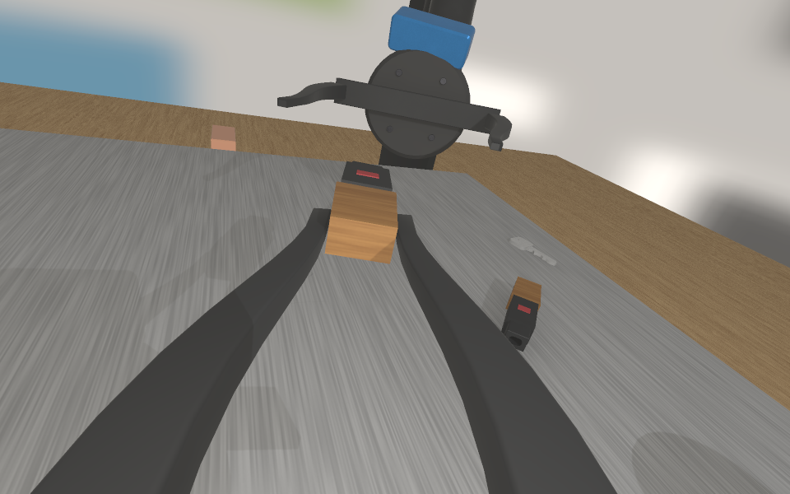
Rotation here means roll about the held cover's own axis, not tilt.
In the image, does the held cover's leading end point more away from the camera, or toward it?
away
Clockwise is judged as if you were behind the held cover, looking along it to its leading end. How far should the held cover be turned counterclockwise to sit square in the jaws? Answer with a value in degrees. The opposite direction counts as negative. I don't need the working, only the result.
6
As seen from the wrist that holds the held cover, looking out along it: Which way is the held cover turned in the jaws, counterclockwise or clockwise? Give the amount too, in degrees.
6° clockwise
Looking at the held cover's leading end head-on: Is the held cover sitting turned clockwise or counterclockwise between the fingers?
counterclockwise
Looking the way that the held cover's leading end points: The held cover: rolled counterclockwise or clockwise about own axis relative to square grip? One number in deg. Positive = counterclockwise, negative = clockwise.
-6
